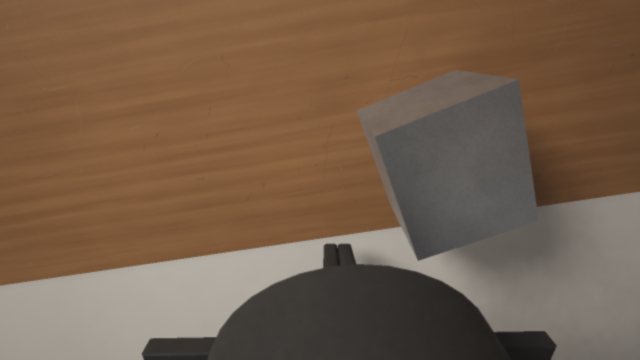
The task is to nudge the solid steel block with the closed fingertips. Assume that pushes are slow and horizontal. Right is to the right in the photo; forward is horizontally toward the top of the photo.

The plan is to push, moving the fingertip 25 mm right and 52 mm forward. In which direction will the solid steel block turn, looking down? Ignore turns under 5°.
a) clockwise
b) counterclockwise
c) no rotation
a

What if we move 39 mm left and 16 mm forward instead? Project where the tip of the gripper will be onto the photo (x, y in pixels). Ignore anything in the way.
(252, 219)
